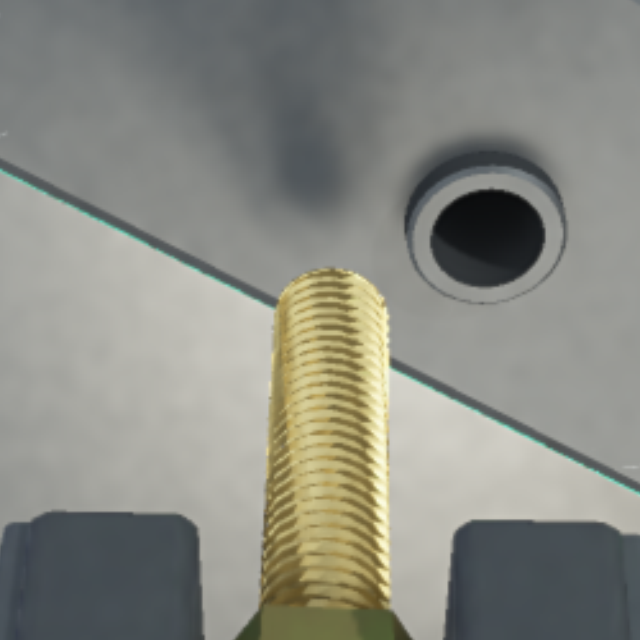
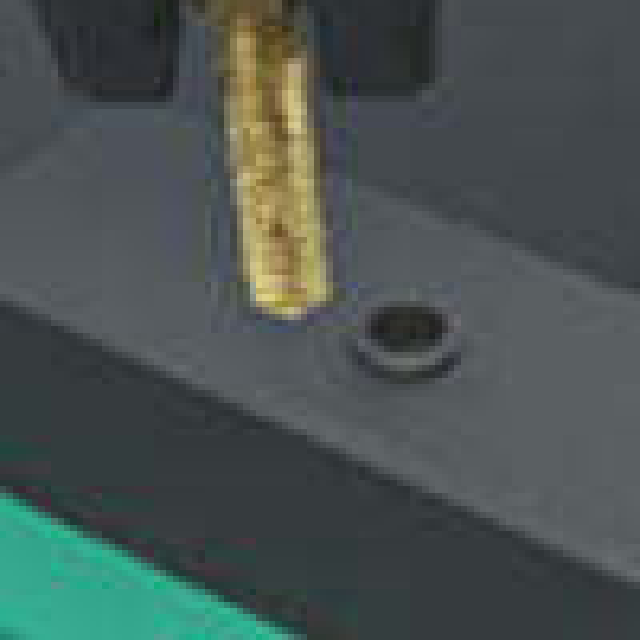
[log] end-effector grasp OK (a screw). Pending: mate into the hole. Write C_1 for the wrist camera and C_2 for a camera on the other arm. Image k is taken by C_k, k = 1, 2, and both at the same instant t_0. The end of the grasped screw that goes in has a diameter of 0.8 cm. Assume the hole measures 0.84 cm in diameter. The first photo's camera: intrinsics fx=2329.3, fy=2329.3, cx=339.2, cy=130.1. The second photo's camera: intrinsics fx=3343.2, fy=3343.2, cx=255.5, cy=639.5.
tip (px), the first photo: (330, 311)
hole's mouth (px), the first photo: (487, 238)
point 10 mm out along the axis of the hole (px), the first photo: (502, 314)
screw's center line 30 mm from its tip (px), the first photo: (324, 602)
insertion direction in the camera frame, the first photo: [-0.05, -0.48, 0.88]
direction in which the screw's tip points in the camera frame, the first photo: [0.01, -0.50, 0.86]
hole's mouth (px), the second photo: (405, 328)
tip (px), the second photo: (289, 289)
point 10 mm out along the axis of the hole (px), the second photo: (404, 250)
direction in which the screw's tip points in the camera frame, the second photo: [0.10, 0.69, 0.71]
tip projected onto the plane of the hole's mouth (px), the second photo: (291, 338)
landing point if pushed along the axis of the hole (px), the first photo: (326, 264)
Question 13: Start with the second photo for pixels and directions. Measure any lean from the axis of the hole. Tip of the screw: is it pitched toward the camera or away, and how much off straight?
Away, 2°
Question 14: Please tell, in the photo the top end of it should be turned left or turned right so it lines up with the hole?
right
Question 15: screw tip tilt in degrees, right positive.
3
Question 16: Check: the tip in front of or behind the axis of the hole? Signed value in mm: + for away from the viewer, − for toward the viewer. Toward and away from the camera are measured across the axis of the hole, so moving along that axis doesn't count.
-1.0
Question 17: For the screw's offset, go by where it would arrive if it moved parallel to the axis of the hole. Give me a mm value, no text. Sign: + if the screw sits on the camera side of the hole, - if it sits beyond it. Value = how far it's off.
1.0
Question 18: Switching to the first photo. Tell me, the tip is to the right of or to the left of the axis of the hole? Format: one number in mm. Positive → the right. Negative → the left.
-11.8
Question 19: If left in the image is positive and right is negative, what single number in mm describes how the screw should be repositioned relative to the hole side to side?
-11.8 mm
